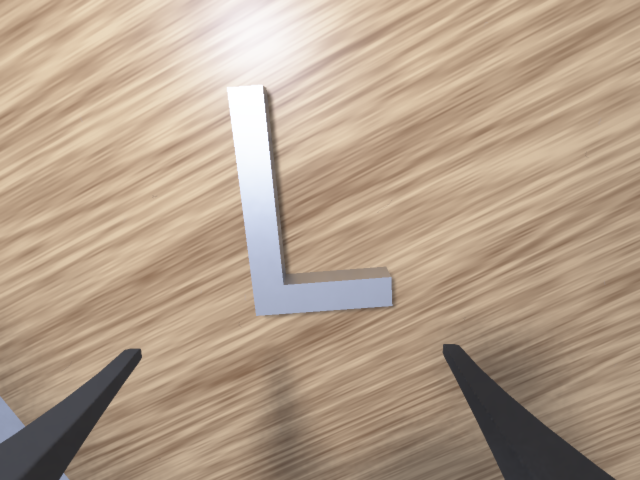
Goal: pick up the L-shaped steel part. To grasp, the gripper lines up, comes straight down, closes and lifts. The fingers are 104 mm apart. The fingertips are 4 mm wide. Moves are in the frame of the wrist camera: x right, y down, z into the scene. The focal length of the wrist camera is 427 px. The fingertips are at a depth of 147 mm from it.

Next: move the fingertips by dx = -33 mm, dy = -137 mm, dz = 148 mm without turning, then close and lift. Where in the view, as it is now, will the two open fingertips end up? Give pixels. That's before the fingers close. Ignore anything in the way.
(183, 97) and (333, 95)

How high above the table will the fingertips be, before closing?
8 mm

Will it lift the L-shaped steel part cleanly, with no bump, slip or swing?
No.

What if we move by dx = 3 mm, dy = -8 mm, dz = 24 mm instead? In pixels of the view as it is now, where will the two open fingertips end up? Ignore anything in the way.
(174, 318) and (433, 314)

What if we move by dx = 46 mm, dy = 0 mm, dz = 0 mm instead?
(274, 353) and (576, 348)
